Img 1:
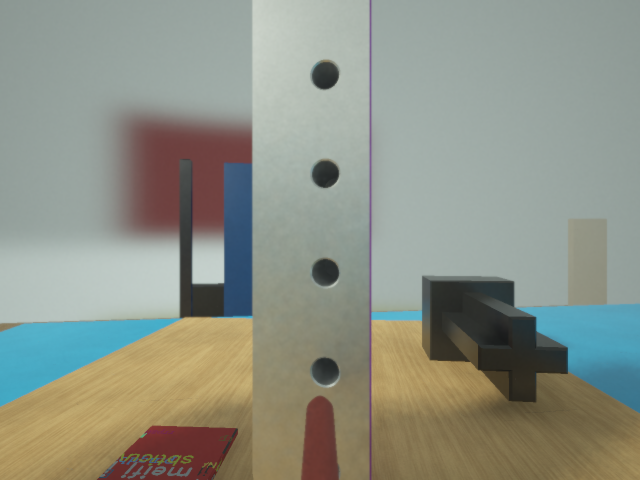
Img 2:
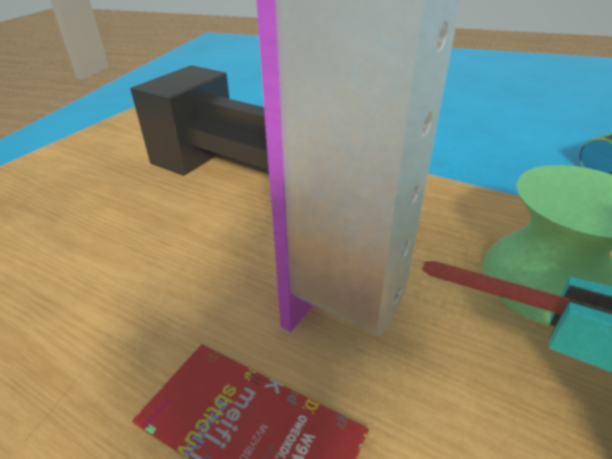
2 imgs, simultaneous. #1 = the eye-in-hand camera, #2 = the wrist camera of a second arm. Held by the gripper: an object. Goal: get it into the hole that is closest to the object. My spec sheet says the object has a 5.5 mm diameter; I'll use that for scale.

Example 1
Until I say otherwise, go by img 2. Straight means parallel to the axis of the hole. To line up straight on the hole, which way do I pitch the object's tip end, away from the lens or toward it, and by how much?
Away from the lens, 6°

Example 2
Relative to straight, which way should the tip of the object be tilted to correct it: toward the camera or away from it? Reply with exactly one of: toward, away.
away

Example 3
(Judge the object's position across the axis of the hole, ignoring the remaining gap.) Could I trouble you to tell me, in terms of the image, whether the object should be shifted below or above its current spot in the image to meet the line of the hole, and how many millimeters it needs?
Above, 3 mm

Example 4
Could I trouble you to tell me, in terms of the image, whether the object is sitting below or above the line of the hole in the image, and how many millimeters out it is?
Below, 3 mm

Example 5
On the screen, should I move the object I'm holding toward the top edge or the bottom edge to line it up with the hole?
top

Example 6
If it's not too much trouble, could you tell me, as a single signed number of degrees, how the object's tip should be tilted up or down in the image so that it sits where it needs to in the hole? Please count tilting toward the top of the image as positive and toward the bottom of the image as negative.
+5°

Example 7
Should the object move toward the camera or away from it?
toward

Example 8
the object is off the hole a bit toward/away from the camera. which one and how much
away, 2 mm

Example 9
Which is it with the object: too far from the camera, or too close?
Too far from the camera, 2 mm.
